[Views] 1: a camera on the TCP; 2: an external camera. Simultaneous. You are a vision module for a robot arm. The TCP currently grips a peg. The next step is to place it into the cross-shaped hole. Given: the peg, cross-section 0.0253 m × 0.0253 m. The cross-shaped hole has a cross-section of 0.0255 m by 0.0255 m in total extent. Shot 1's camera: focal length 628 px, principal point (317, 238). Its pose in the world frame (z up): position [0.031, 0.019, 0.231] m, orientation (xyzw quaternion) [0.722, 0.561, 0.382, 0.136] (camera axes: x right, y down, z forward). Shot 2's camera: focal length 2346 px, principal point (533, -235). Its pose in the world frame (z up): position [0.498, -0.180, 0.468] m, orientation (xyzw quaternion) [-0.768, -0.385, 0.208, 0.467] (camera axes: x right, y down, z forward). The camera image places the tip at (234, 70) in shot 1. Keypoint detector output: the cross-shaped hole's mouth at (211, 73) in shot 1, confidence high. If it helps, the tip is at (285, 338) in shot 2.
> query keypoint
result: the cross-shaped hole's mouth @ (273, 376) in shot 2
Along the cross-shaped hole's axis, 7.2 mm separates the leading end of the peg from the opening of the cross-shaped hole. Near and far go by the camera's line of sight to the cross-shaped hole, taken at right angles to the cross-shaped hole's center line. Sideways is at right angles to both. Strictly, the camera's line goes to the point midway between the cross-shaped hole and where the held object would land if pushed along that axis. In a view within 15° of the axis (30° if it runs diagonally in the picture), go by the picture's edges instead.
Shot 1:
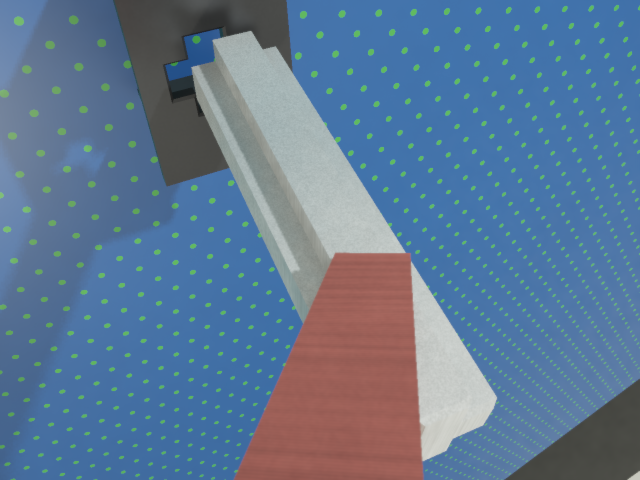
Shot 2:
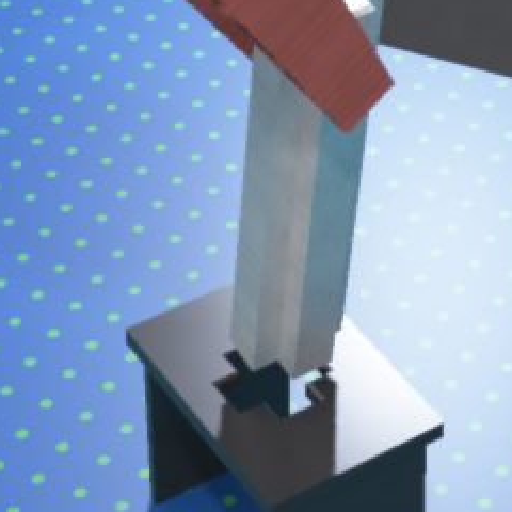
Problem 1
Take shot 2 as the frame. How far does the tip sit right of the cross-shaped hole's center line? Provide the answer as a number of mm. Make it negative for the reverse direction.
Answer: 3.2
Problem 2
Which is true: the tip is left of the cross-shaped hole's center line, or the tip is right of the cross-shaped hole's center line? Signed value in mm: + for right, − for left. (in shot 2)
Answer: 3.2
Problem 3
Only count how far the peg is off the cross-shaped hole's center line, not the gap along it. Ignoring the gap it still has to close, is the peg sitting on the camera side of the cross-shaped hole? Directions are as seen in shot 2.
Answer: No
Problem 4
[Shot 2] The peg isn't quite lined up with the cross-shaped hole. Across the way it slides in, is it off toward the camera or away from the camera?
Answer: away
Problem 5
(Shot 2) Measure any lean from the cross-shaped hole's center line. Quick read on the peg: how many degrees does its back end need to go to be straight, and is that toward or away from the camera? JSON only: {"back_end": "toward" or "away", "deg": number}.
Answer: {"back_end": "away", "deg": 8}
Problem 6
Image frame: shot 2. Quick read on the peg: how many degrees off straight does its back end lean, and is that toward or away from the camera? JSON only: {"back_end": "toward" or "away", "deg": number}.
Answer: {"back_end": "toward", "deg": 8}
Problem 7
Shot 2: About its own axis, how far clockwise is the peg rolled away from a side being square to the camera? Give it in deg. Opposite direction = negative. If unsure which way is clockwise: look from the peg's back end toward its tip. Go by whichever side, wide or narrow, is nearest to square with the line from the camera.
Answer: -36
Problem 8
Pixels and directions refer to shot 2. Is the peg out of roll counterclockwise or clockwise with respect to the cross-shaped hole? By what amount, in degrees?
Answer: 0°
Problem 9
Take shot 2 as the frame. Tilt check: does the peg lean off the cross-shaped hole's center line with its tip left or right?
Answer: left
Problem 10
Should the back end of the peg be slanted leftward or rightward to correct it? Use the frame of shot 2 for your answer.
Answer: It should be slanted leftward.
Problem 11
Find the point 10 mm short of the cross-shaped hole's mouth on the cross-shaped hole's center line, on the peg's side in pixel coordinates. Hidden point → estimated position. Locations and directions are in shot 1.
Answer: (221, 88)
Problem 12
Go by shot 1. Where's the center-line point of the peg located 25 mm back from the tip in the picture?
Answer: (264, 124)
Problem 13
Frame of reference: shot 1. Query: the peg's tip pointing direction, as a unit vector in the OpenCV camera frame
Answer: [-0.40, -0.74, 0.55]
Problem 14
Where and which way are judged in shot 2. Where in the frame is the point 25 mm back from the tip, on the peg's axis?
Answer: (292, 270)
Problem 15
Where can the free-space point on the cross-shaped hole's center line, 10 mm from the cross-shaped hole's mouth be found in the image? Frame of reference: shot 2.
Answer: (272, 345)
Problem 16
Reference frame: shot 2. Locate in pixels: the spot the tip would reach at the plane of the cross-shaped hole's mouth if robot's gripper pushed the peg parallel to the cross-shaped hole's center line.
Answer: (285, 360)
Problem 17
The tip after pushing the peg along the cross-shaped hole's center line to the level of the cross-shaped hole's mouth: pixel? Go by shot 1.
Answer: (227, 59)
